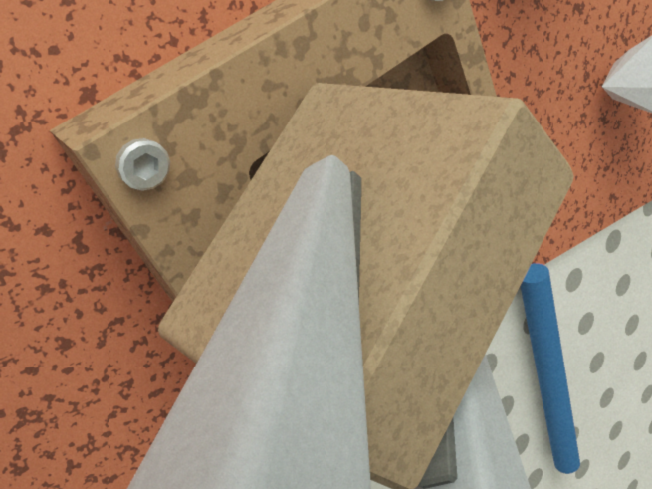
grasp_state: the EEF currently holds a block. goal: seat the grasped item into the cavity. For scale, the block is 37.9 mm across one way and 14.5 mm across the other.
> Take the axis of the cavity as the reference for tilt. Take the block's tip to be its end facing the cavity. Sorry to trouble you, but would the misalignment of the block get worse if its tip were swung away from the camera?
No
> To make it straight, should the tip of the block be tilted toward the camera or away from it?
The tip should be tilted 2° away from the camera.
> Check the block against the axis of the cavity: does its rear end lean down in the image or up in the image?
Up
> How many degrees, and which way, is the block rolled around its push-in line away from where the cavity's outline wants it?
22° counterclockwise.
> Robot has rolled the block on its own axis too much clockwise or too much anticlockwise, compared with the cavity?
anticlockwise
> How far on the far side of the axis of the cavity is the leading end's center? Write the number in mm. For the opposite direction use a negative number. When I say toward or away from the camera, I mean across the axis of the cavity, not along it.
-11.4
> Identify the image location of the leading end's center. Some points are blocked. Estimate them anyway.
[275, 226]
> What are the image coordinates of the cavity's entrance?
[373, 138]
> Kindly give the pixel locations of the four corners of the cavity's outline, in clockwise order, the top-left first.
[243, 168], [450, 28], [476, 113], [291, 254]
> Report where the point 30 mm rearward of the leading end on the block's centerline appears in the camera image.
[436, 285]
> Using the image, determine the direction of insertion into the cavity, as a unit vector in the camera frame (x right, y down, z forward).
[-0.60, -0.28, 0.75]
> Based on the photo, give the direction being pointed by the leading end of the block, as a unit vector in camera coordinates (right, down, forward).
[-0.66, -0.18, 0.72]
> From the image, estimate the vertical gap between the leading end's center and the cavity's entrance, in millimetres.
3.8 mm
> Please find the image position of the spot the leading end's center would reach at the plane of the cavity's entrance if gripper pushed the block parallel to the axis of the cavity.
[262, 218]
